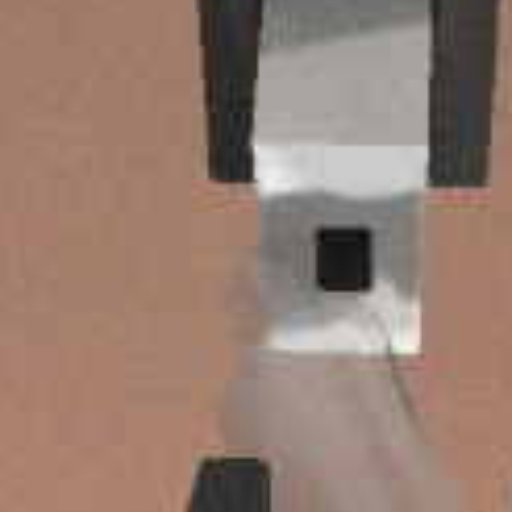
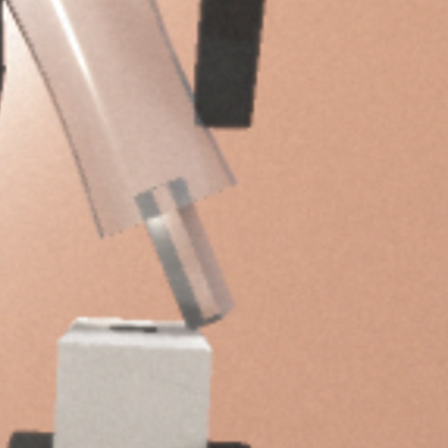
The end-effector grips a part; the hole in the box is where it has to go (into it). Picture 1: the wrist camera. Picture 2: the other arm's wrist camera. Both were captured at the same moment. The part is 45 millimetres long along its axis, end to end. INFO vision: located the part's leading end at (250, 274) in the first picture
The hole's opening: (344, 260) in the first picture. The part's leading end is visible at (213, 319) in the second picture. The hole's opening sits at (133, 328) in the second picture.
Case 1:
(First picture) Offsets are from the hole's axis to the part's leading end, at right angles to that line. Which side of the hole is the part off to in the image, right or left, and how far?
Left, 8.6 mm
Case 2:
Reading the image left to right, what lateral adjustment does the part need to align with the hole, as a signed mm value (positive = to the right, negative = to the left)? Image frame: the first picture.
+8.6 mm
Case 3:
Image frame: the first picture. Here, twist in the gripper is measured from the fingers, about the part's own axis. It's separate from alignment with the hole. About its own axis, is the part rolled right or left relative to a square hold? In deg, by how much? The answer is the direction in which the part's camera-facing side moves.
Right, 14°
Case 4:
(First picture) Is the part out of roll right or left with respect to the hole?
Right
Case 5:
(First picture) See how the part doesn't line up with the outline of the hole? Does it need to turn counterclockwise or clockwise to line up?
counterclockwise
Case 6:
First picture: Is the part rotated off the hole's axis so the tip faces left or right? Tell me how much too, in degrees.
Left, 25°
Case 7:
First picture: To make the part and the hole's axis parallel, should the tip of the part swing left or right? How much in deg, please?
Right, 25°
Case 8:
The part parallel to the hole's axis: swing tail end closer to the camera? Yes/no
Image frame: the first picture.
No
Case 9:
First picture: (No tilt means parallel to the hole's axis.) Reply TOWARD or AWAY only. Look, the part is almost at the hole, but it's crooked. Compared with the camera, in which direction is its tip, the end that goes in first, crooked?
AWAY
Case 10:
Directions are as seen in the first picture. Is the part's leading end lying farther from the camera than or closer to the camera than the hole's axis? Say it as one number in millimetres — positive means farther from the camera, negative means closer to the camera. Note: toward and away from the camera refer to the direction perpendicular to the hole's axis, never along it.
+1.3
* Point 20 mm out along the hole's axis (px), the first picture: (335, 450)
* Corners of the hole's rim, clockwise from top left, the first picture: (314, 226), (372, 227), (372, 292), (317, 290)
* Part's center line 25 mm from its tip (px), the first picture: (354, 495)
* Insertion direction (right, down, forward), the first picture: [0.08, -0.85, 0.52]
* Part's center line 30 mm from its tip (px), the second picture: (110, 67)
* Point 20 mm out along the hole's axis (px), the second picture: (141, 147)
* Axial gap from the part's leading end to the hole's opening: 1.4 mm
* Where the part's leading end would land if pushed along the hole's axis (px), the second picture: (212, 331)
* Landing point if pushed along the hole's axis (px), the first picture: (251, 262)
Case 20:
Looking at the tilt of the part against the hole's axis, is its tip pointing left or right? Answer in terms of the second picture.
Right
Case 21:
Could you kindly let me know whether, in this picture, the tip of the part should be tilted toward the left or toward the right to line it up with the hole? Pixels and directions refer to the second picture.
The tip should be tilted toward the left.
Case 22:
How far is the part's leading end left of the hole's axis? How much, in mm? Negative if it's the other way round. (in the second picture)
-8.6
